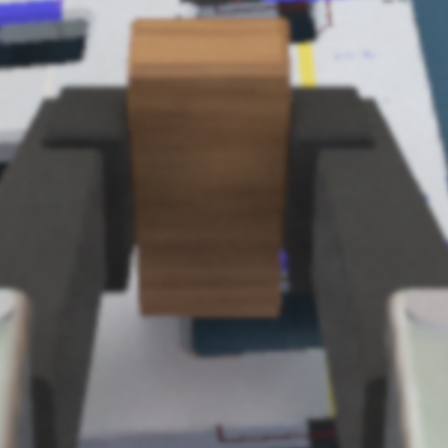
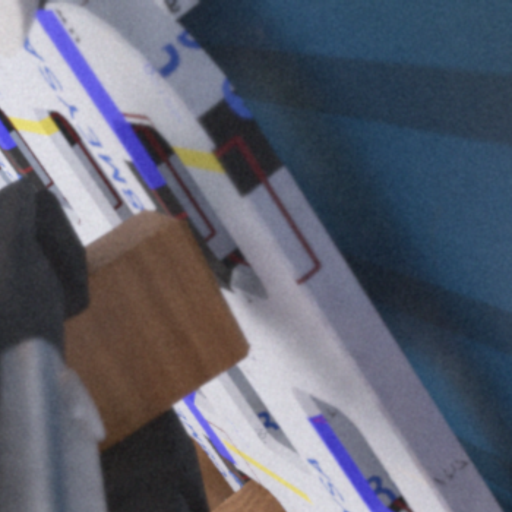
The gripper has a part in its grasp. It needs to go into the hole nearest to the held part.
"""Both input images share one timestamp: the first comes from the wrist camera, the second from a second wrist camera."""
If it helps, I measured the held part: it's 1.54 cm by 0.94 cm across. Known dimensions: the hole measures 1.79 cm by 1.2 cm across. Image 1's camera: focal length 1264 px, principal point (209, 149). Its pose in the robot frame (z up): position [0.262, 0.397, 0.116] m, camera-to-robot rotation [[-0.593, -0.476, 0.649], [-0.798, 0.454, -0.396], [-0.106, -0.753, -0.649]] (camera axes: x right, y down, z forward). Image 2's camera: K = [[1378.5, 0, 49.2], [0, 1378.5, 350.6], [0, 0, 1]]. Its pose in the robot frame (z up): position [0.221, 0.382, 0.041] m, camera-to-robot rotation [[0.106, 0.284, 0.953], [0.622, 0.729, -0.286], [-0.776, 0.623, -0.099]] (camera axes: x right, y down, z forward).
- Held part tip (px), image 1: (209, 291)
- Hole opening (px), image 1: (268, 304)
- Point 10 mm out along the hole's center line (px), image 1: (261, 242)
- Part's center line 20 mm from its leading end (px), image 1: (209, 153)
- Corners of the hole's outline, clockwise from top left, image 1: (189, 272), (344, 260), (353, 339), (188, 351)
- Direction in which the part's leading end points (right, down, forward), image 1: [0.00, 0.77, 0.64]
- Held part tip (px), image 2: (203, 277)
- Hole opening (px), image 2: (189, 208)
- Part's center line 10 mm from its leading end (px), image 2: (116, 332)
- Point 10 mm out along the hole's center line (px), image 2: (107, 274)
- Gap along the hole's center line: 2.5 mm
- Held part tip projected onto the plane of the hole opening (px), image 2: (222, 261)
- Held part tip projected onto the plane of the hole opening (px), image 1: (211, 305)
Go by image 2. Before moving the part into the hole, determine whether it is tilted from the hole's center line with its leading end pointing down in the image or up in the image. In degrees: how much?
6° down
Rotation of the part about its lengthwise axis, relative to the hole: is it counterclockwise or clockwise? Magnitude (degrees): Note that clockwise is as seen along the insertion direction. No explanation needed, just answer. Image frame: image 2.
0°
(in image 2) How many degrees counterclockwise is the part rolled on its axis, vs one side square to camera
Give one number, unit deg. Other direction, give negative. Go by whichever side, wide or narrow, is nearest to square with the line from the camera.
-20
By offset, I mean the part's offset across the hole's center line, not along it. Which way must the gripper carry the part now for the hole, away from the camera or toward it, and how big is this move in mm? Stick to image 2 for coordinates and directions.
Toward the camera, 2.7 mm.
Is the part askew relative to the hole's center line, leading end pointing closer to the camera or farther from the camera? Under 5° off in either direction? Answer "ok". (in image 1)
ok
